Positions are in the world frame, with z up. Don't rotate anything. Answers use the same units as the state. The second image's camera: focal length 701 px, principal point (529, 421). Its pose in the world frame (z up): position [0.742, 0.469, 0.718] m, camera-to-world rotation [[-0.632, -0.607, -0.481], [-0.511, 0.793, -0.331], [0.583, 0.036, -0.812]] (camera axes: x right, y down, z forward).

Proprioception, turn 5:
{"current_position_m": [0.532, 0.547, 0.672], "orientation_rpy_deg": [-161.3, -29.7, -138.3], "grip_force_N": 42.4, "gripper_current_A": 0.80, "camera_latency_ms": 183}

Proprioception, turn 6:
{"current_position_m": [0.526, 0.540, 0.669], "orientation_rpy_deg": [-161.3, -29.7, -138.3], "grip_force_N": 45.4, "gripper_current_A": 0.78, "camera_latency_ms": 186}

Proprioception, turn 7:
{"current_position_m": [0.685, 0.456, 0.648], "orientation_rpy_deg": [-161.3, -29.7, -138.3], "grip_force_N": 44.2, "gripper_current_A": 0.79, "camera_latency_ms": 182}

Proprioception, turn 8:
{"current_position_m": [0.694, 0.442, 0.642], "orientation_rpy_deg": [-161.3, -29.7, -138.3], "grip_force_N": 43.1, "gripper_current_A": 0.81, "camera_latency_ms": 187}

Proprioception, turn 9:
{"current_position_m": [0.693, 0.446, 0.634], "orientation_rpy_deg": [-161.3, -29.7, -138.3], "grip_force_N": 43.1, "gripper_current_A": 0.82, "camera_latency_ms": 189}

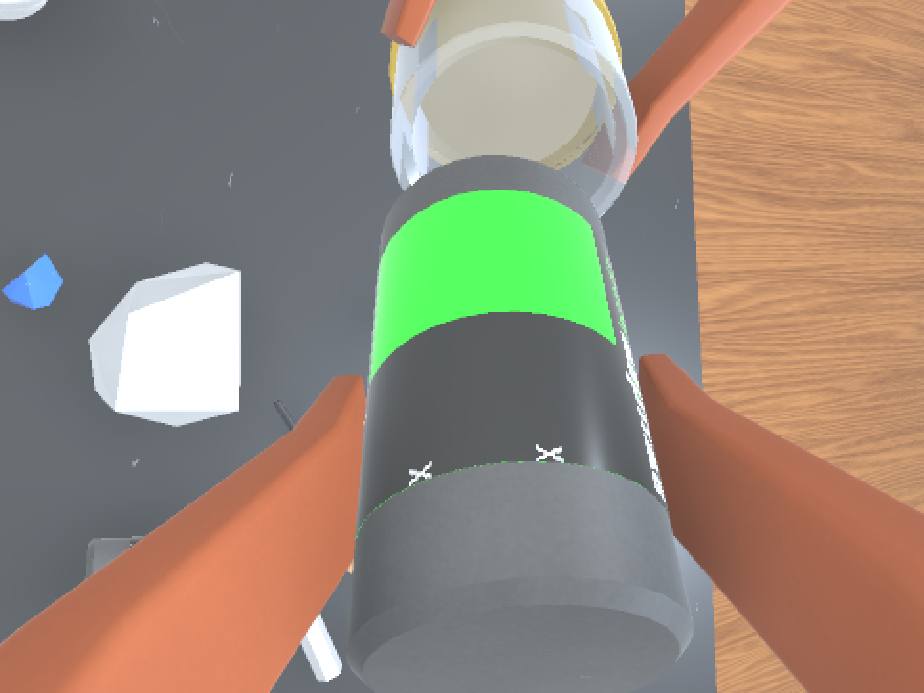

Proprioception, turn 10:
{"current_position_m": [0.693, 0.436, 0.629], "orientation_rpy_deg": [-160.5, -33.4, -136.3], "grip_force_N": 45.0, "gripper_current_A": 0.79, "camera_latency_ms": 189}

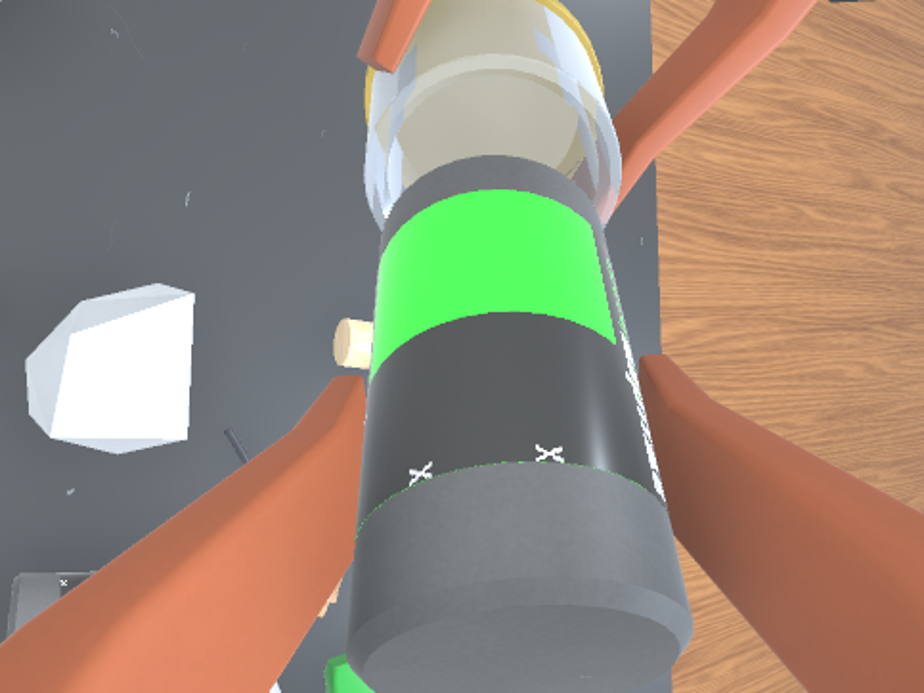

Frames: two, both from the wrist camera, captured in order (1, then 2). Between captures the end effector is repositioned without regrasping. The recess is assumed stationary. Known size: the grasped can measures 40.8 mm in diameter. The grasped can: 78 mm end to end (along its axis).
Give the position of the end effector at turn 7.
[0.685, 0.456, 0.648]
